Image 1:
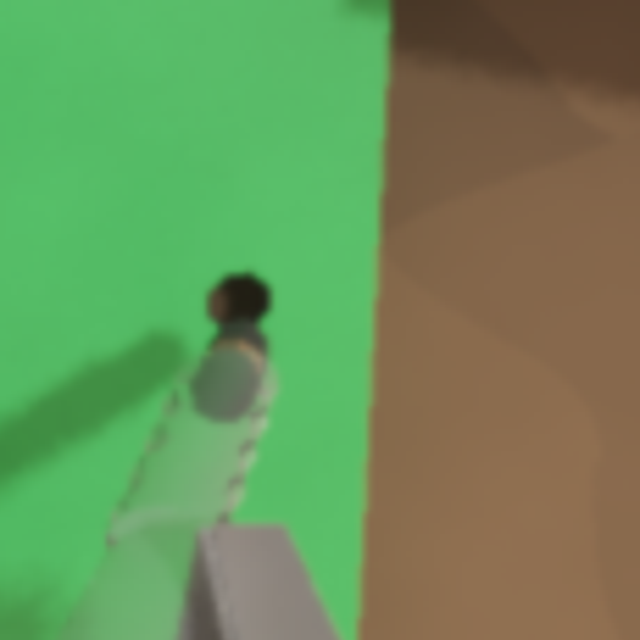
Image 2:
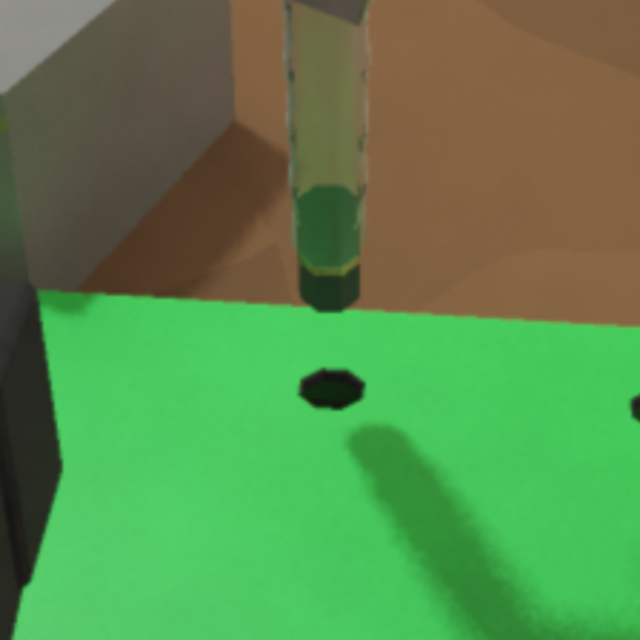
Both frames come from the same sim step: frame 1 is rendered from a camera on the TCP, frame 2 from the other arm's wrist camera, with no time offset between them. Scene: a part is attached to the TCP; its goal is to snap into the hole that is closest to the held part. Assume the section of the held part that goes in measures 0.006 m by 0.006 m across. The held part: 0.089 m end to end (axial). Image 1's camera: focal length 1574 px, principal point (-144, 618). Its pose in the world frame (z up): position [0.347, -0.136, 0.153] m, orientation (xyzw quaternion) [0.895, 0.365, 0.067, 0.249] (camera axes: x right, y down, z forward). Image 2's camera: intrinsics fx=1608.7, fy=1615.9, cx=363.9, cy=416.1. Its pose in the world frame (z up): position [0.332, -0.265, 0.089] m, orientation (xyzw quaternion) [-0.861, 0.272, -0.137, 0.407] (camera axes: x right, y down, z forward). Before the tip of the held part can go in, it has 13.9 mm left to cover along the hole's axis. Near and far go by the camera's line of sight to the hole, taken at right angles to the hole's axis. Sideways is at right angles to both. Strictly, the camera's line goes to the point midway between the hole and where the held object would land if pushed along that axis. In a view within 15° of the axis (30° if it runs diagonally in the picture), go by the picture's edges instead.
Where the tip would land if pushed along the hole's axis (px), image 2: (329, 399)
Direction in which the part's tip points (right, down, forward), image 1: [0.34, -0.51, 0.79]
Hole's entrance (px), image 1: (239, 302)
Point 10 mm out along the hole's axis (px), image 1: (253, 333)
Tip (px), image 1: (240, 347)
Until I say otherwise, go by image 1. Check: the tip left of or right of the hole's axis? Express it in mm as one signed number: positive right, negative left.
-1.7
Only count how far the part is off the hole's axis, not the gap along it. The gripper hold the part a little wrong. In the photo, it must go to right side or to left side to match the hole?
Right side
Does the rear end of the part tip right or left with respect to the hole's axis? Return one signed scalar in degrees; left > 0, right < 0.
16
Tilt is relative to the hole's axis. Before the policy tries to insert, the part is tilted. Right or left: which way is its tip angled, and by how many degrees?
Right, 16 degrees
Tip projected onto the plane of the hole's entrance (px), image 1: (221, 304)
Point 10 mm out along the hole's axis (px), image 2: (331, 311)
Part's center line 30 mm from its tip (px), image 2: (327, 67)
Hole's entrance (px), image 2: (331, 388)
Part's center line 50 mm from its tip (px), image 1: (143, 589)
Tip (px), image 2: (329, 290)
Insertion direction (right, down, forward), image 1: [0.06, -0.49, 0.87]
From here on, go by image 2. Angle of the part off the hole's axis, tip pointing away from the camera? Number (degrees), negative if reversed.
17
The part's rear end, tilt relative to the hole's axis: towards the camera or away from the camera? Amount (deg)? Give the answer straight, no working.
Towards, 17°
